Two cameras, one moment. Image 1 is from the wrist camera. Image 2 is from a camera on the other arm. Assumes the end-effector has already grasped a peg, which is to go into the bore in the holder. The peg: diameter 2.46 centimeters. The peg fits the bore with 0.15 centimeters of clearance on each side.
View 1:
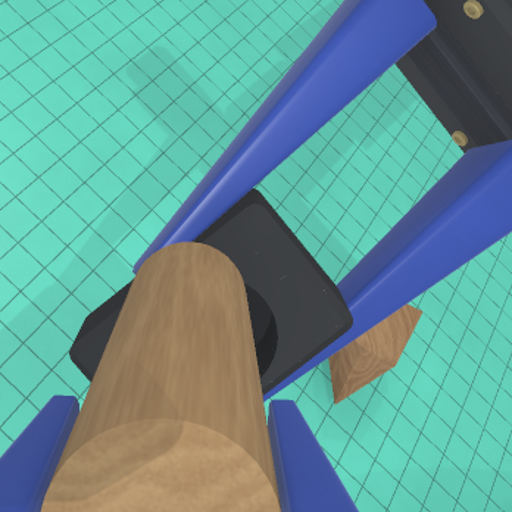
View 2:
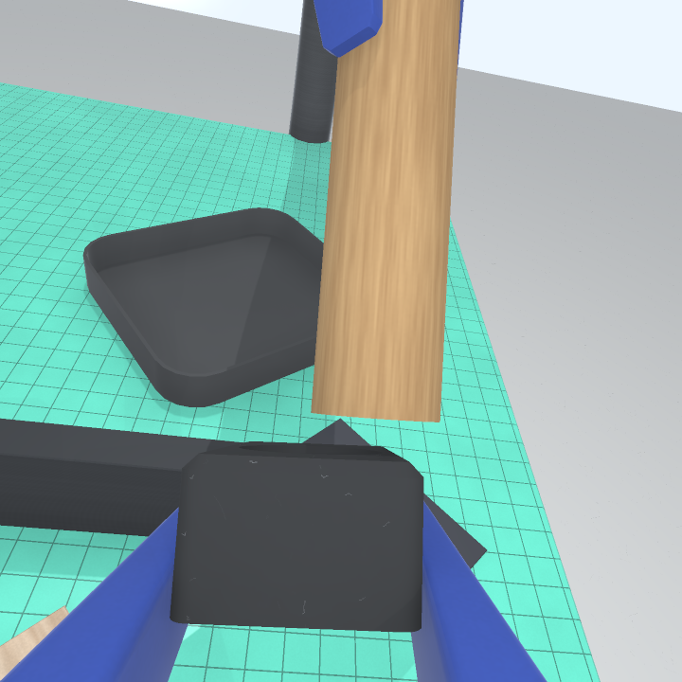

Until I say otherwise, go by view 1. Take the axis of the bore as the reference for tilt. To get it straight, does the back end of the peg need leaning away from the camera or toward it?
Away from the camera
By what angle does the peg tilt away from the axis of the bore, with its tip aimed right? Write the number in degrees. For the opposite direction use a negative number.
0
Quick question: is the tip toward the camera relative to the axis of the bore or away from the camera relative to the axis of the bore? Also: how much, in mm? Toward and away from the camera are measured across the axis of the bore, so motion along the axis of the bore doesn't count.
toward, 10.4 mm
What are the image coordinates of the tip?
(188, 299)
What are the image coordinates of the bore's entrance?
(215, 337)
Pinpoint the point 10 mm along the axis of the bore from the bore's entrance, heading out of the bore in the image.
(215, 353)
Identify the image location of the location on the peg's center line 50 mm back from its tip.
(179, 380)
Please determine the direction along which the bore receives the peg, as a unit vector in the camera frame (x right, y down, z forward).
[-0.01, -0.13, 0.99]
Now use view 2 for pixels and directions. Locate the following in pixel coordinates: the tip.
(374, 417)
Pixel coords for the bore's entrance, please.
(311, 449)
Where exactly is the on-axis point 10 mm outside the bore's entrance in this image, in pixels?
(313, 397)
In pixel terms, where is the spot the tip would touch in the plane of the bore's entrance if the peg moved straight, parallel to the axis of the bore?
(373, 452)
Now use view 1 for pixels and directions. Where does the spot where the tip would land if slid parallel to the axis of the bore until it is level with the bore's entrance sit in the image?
(189, 290)
